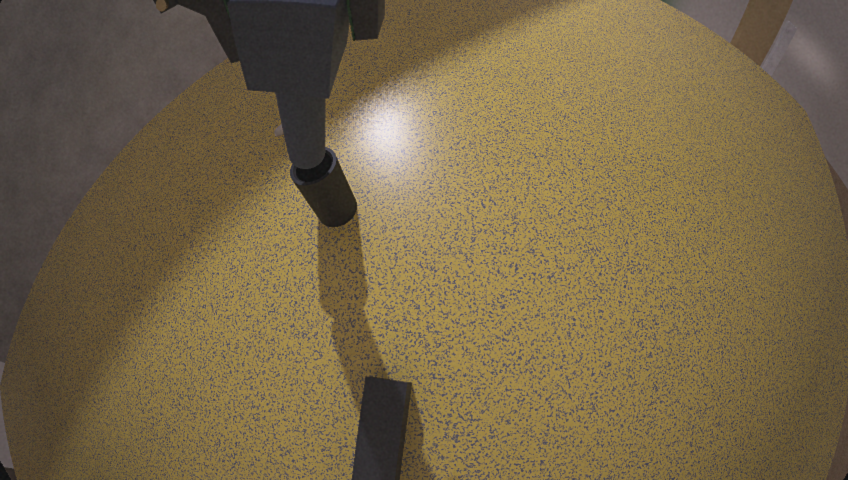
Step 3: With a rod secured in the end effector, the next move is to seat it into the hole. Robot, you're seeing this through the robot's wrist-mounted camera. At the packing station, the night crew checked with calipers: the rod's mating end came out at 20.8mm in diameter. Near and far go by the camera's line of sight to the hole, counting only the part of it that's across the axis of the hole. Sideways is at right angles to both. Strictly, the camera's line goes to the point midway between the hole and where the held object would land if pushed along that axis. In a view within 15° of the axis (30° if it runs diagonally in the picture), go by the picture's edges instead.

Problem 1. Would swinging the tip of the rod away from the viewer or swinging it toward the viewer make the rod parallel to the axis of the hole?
Toward

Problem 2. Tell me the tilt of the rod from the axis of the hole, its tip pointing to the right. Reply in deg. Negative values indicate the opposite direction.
-10
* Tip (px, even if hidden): x=307, y=153
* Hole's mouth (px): x=312, y=164
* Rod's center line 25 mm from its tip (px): x=304, y=128
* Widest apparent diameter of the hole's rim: 39 px
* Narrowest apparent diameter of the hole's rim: 26 px
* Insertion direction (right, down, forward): [0.06, 0.47, 0.88]
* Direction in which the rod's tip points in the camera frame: [-0.29, 0.26, 0.92]
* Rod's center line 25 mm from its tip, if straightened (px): x=289, y=121
